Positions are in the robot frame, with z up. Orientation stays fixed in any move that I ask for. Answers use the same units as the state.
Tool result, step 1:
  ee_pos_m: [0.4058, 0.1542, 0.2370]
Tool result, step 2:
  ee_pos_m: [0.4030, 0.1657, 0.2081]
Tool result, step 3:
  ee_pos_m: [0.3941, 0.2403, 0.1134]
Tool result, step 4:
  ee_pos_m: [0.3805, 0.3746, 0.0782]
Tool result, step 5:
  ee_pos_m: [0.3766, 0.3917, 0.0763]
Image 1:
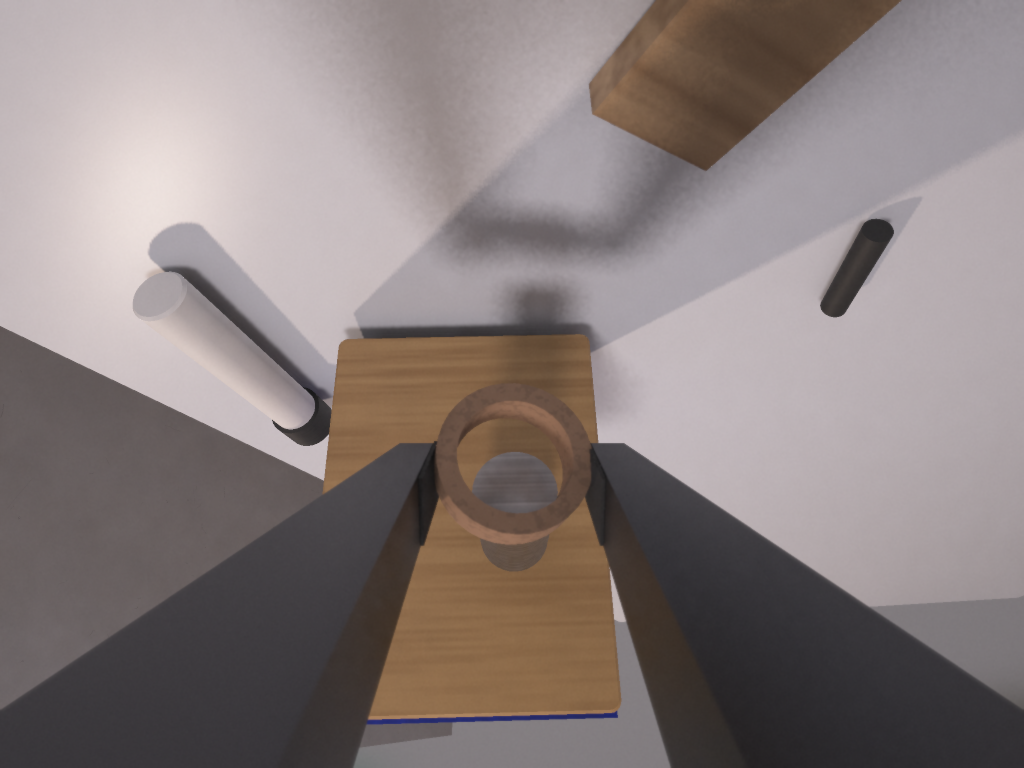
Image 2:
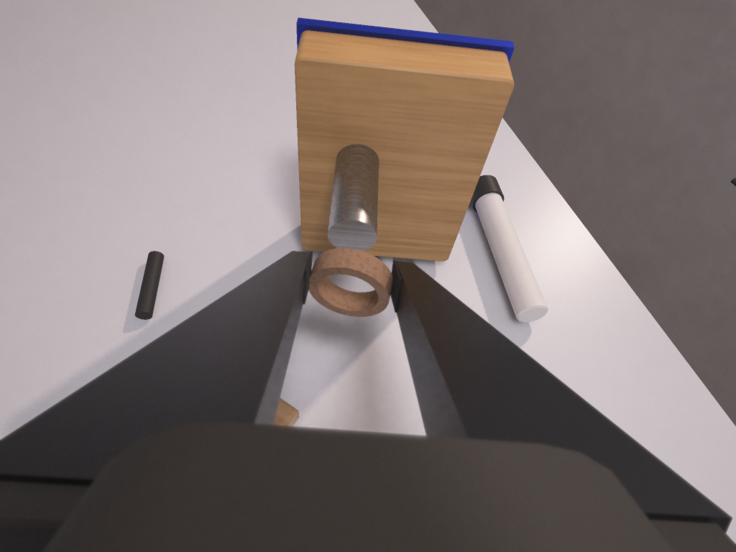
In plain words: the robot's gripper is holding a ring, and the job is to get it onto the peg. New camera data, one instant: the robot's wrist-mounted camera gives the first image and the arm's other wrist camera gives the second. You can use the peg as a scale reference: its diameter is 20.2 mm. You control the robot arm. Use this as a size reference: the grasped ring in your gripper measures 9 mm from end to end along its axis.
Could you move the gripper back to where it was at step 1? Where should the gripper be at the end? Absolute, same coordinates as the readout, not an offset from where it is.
[0.4058, 0.1542, 0.2370]
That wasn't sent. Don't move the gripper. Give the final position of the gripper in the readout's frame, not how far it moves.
[0.3766, 0.3917, 0.0763]
